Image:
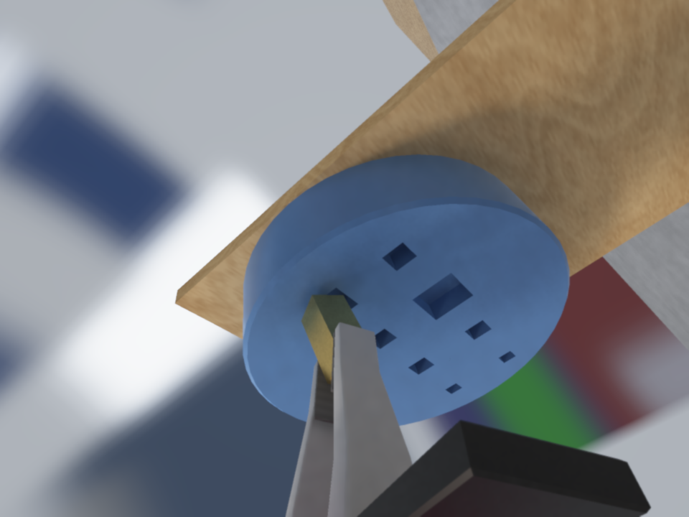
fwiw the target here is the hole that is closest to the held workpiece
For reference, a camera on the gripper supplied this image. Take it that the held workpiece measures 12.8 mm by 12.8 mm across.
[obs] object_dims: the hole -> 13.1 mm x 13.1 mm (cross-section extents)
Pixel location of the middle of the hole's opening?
(334, 305)

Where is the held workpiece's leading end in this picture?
(321, 306)

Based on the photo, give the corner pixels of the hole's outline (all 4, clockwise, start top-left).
(309, 307), (336, 287), (358, 303), (332, 322)

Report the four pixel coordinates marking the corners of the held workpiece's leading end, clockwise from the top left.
(312, 294), (340, 295), (329, 317), (302, 318)

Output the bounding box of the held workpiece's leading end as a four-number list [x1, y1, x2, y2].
[302, 294, 340, 318]

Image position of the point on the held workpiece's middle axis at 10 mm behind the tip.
(331, 326)

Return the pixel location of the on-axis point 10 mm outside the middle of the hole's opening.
(339, 325)

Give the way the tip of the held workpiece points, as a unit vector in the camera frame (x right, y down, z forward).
[-0.37, -0.60, 0.71]

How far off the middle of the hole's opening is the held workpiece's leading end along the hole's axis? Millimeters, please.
1.5 mm

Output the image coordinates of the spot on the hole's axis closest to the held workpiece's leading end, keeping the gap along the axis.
(335, 308)

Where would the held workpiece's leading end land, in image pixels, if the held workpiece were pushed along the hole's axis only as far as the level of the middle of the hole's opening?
(320, 303)

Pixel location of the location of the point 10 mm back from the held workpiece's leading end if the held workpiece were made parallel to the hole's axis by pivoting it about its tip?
(325, 327)

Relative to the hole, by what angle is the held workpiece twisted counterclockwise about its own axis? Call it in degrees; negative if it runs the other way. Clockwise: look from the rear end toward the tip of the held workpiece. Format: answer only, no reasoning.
28.0

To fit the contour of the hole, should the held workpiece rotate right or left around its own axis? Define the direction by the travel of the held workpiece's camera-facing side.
right

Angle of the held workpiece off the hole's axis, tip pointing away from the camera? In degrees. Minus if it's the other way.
-2.5

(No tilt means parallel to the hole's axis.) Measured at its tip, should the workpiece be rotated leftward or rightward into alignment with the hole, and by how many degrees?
Rightward, 11.2°

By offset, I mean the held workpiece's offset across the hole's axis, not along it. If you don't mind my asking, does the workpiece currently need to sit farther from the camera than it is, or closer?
farther

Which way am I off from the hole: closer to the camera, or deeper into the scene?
Closer to the camera.
